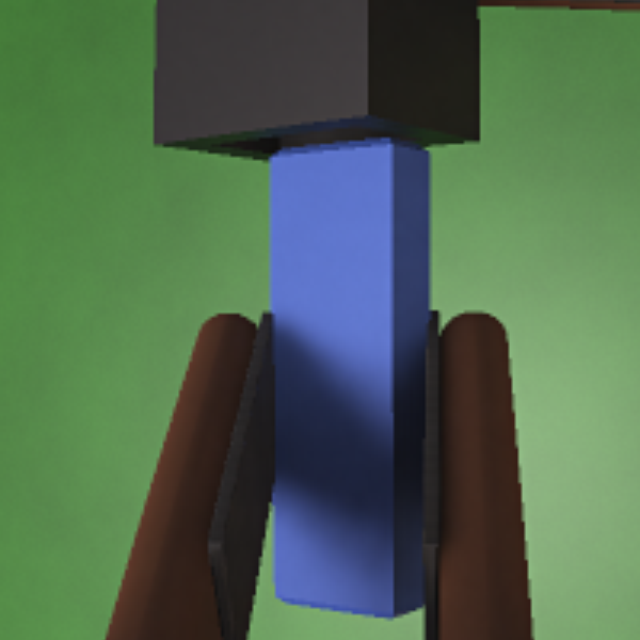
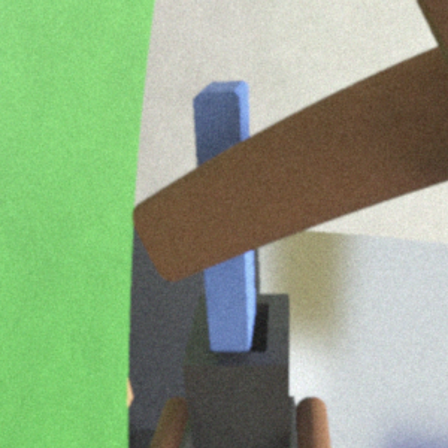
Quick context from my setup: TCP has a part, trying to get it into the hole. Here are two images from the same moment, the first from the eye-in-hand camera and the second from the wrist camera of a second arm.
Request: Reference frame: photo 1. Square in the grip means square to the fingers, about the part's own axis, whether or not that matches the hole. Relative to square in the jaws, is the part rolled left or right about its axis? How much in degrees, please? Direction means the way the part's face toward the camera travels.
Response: left, 31 degrees

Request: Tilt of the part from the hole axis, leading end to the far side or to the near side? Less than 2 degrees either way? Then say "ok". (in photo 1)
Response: ok

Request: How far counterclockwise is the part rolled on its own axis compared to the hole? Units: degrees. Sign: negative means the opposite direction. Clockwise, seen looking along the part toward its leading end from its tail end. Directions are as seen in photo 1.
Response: -2

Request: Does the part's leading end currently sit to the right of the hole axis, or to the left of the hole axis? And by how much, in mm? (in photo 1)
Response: right, 3 mm

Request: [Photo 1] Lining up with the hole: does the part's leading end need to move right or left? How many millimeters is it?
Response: left, 3 mm

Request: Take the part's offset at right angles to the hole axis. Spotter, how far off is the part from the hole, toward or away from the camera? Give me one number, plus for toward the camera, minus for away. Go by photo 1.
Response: +1 mm

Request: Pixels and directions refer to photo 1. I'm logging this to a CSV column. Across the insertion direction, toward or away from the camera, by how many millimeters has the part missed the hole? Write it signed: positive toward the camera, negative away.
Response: 1
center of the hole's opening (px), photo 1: [315, 141]
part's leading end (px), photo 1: [349, 146]
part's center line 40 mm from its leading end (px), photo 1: [351, 542]
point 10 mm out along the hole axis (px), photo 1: [315, 239]
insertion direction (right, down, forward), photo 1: [0.00, -1.00, -0.07]
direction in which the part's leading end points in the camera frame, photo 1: [0.00, -1.00, -0.07]
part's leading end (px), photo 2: [234, 332]
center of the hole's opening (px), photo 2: [240, 326]
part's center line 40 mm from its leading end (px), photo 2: [223, 125]
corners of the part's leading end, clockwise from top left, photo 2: [224, 315], [250, 315], [245, 351], [216, 351]
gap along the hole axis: 1 mm
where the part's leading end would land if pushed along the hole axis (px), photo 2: [234, 335]
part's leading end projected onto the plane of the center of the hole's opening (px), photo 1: [349, 139]

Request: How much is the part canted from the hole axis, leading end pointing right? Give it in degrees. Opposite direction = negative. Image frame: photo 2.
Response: 0
